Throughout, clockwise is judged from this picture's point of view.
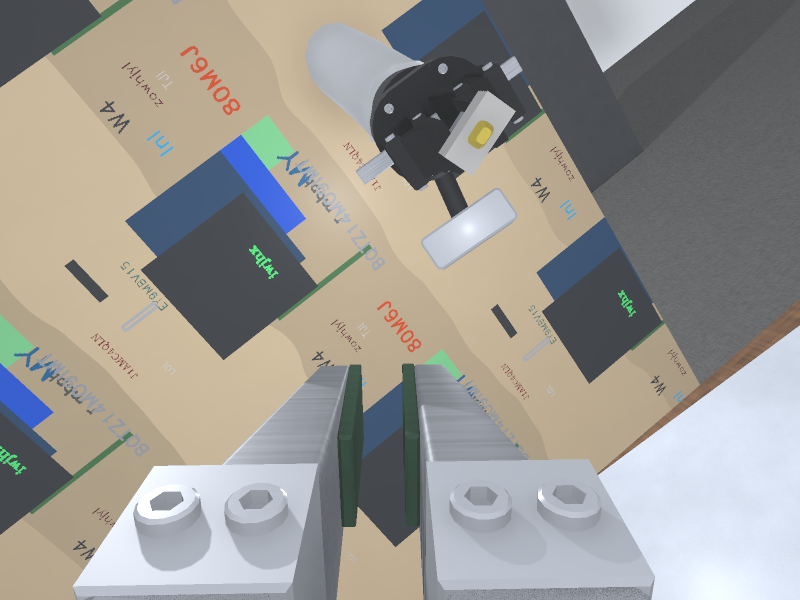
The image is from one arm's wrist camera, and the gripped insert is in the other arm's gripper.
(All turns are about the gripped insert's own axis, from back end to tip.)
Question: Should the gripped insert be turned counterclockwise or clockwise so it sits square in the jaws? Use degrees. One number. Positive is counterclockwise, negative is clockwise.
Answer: -22
